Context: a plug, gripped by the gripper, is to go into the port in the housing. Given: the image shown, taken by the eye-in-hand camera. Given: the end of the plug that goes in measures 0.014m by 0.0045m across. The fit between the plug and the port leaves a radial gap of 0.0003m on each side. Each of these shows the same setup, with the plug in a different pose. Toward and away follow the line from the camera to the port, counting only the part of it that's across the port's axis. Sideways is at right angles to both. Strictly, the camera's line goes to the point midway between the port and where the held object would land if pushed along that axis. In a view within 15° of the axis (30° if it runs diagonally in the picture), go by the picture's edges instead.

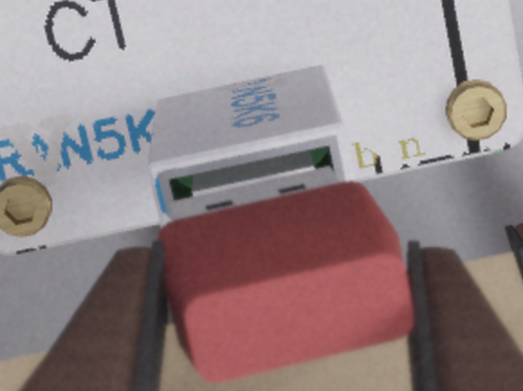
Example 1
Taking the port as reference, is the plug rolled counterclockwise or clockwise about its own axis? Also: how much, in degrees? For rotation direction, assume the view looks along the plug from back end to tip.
Clockwise, 1 degree
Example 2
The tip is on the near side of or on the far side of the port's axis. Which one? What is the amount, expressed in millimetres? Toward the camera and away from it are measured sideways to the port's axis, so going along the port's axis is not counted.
Near side, 0.3 mm
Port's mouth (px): (254, 189)

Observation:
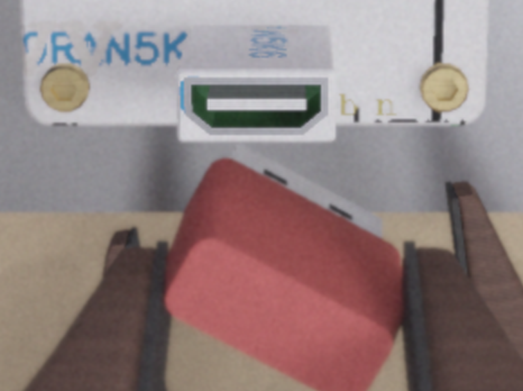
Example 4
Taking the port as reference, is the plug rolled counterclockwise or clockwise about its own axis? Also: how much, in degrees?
Clockwise, 29 degrees
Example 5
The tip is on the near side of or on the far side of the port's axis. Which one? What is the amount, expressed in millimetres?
Near side, 3.5 mm
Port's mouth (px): (256, 106)

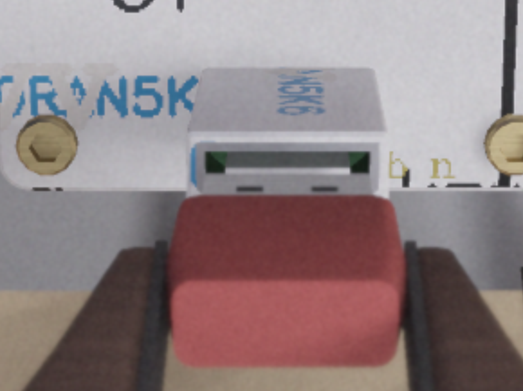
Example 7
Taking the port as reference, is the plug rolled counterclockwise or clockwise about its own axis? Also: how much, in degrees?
0 degrees
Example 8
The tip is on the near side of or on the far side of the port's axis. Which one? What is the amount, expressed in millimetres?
0.0 mm
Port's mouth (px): (287, 178)

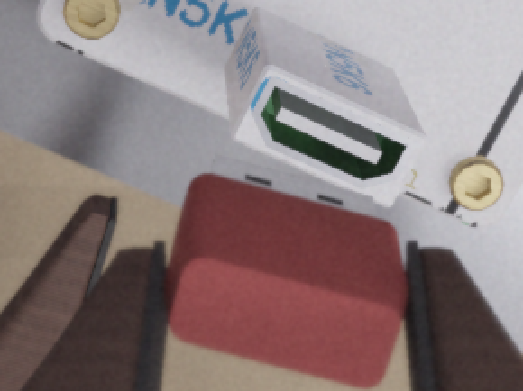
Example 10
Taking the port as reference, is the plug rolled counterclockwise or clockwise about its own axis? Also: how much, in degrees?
Counterclockwise, 10 degrees
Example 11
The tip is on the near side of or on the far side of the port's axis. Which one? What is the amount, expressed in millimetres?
Near side, 2.8 mm
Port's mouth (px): (329, 138)

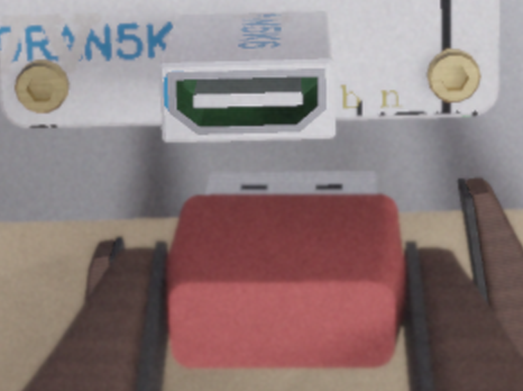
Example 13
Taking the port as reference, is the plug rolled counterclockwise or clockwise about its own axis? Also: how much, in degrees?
Clockwise, 1 degree
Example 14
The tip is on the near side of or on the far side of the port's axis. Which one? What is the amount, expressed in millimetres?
Far side, 0.3 mm
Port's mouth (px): (247, 102)

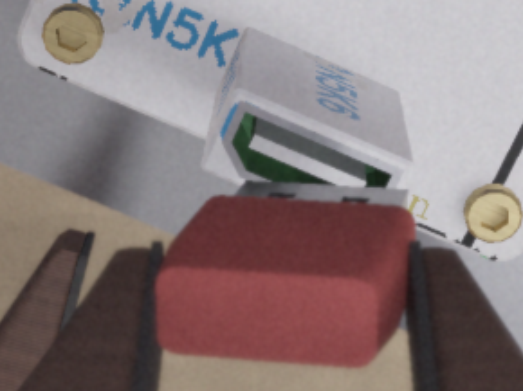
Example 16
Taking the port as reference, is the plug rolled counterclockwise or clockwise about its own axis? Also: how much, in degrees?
Counterclockwise, 24 degrees
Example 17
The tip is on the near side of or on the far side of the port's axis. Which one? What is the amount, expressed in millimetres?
Far side, 0.8 mm
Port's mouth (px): (307, 167)

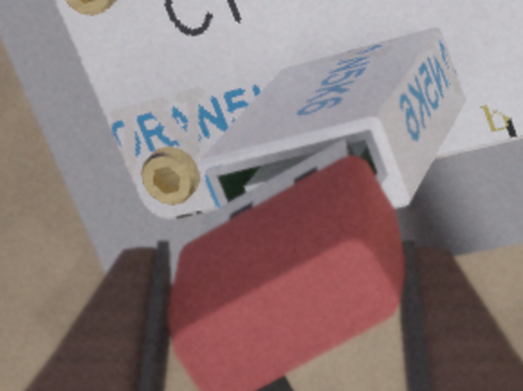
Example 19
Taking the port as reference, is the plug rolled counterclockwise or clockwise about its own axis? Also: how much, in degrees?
Counterclockwise, 10 degrees
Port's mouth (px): (299, 184)

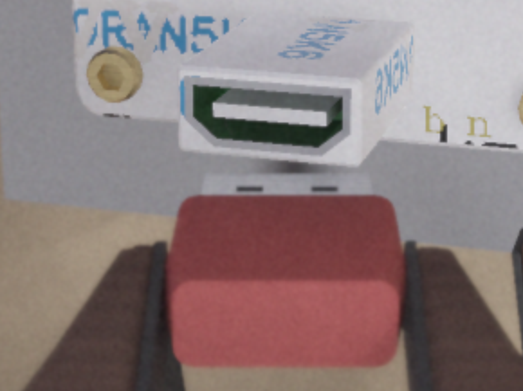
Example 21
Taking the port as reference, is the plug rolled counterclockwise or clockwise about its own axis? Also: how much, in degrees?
0 degrees
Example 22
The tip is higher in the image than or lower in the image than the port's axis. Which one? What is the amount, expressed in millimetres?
Lower, 3.2 mm
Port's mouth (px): (266, 116)
